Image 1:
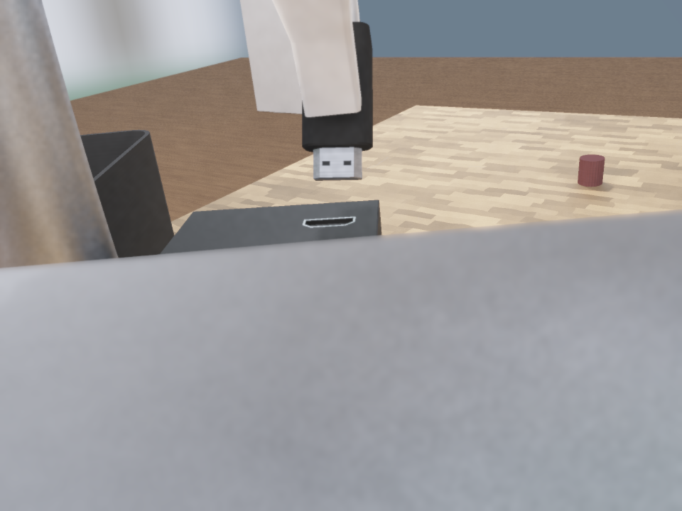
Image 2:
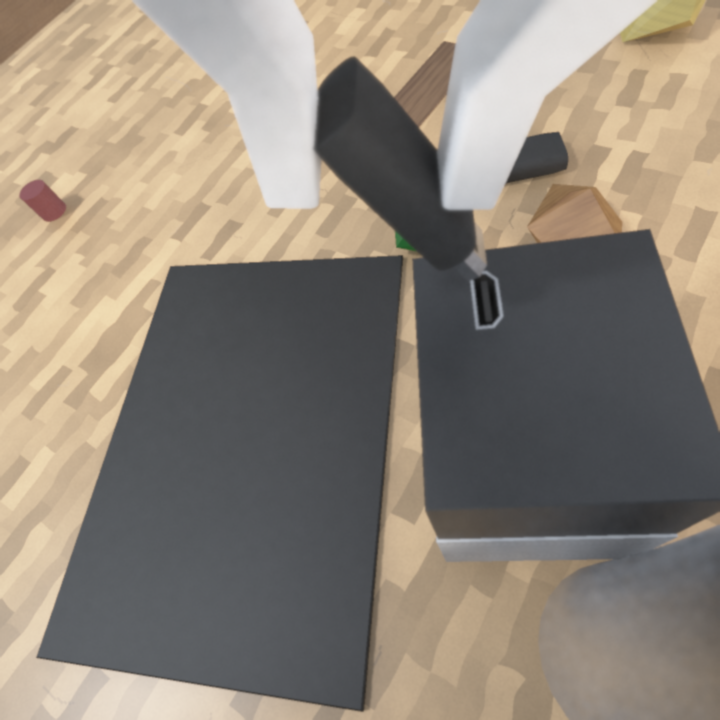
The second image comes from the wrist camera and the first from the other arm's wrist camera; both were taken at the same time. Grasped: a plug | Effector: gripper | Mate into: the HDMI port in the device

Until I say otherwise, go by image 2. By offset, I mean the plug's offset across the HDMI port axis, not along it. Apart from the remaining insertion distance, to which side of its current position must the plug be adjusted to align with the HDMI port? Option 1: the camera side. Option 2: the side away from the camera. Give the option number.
1
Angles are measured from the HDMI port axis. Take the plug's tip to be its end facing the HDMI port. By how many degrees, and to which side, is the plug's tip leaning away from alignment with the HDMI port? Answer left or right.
29 degrees, right
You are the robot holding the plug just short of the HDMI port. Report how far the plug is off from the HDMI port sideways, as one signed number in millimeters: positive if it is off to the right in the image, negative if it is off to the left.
-2.3 mm
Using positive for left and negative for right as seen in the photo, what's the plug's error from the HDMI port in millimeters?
+2.3 mm
